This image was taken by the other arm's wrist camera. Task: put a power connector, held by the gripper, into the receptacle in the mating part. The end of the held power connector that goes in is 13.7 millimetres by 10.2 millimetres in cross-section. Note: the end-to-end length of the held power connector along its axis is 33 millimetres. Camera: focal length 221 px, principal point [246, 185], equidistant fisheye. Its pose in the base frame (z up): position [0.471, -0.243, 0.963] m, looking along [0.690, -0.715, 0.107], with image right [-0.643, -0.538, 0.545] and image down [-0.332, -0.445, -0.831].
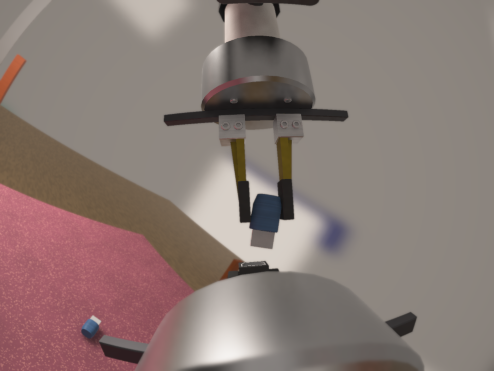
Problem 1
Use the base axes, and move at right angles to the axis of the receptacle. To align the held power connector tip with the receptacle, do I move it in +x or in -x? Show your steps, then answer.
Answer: Move right ≈ -5.3 mm, along [-0.64, -0.49, 0.59]
Move away from the camera ≈ 1.5 mm, along [0.61, -0.79, 0.00]
x: -5.3 × -0.64 + 1.5 × 0.61 = 4.3 mm
Answer: +x
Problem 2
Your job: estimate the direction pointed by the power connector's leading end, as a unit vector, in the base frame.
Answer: [-0.36, -0.19, -0.91]
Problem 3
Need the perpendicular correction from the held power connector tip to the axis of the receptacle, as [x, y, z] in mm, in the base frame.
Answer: [4.3, 1.5, -3.1]
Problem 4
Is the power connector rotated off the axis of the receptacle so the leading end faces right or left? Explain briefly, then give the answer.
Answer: Leading end at [260, 247]
30 mm back along its center line: [267, 200]
If it were straight, that would be at [257, 199]
The difference has a component of 10.0 px right
At about 1.57 px/mm, that's 10.0 / 1.57 = 6.4 mm
Its back end leans asin(6.4 / 30) = 12° that way, so its leading end points left
Answer: Left
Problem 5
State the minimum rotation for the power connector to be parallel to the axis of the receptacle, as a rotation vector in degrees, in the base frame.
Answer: [-10, 8, 2]
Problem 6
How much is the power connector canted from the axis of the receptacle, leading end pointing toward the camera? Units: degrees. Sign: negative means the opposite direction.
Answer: 4
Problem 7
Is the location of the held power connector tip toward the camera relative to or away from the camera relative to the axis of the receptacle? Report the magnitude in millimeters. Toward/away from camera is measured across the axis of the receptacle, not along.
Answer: Can't tell exactly from this view: probably between 10.0 mm toward and 4.0 mm away. A closer look or another angle would help.
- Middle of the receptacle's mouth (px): [253, 263]
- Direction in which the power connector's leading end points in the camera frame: [-0.16, 0.96, -0.21]
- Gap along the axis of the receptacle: 10.8 mm
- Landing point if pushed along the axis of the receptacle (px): [261, 263]
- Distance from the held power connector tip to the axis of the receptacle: 5.5 mm
